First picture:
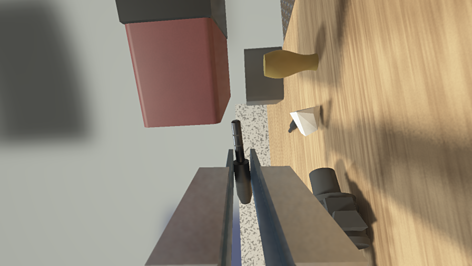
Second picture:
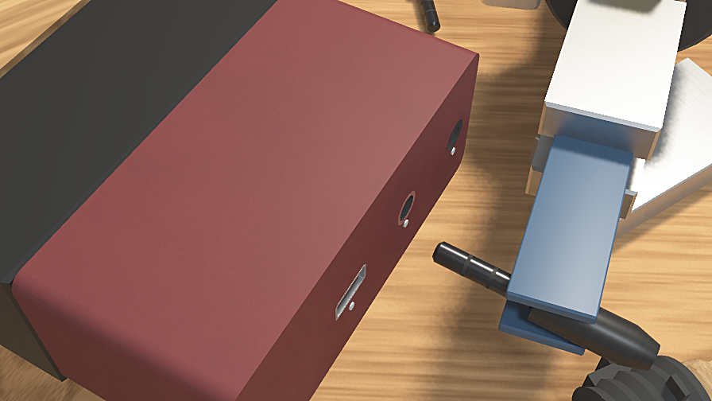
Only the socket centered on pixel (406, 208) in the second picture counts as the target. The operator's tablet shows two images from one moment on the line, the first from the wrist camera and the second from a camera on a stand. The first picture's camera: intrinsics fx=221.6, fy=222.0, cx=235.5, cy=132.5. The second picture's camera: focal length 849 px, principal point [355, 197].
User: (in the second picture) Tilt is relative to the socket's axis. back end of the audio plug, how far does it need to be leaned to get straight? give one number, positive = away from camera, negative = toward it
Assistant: -3°

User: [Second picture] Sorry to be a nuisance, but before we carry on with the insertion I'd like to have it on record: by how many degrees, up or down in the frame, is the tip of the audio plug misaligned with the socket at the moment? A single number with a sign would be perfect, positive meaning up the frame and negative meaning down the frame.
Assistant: +2°

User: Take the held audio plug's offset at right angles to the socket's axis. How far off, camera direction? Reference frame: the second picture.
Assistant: 29.3 mm too far from the camera.

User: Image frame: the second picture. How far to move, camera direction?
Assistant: 29.3 mm toward the camera.

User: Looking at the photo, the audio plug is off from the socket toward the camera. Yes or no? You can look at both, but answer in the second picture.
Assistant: No

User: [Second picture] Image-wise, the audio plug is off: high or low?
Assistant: Low
